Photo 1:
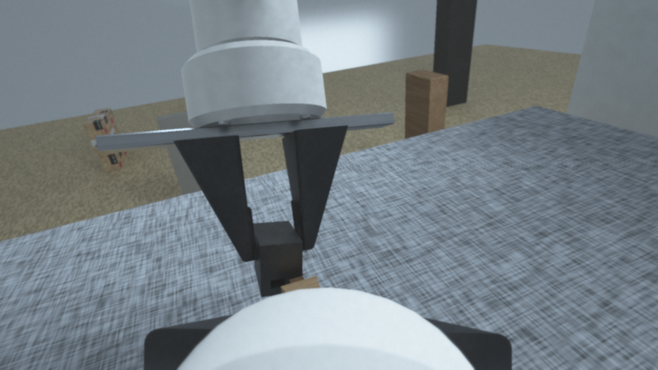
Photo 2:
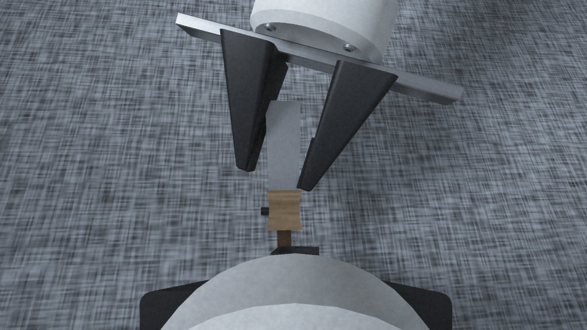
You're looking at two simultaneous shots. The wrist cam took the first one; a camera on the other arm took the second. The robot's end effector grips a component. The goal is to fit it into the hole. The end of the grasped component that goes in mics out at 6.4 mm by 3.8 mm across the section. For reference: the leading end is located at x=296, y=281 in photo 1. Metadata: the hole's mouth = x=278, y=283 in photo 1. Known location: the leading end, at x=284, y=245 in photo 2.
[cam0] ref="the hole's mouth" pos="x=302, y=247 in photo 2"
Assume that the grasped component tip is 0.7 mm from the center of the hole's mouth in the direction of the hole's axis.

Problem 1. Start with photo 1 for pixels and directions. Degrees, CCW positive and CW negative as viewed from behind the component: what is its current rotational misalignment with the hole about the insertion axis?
10°
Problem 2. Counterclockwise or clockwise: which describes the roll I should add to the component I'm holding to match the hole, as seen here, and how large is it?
Clockwise, 10°.
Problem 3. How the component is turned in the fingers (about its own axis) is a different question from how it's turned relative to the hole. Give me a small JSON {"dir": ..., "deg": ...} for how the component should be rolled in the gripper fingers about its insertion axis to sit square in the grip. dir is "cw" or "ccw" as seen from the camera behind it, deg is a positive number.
{"dir": "cw", "deg": 10}
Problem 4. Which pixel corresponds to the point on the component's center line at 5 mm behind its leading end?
x=299, y=286
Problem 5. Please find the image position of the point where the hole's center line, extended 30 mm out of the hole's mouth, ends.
x=290, y=319
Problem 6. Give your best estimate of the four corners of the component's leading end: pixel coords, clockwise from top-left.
x=289, y=279, x=302, y=275, x=303, y=282, x=290, y=286
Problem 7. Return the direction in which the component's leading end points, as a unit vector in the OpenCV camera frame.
[-0.33, -0.18, 0.93]
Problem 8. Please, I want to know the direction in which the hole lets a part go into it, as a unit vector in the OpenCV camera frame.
[-0.30, -0.18, 0.94]
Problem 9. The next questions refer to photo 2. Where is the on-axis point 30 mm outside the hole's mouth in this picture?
x=303, y=183
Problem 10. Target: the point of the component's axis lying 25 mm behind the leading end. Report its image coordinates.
x=283, y=192
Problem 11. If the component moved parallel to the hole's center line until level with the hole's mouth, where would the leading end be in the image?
x=284, y=247
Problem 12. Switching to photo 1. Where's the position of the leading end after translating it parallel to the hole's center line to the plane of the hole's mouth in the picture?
x=296, y=280
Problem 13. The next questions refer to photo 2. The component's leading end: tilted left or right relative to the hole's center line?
Right
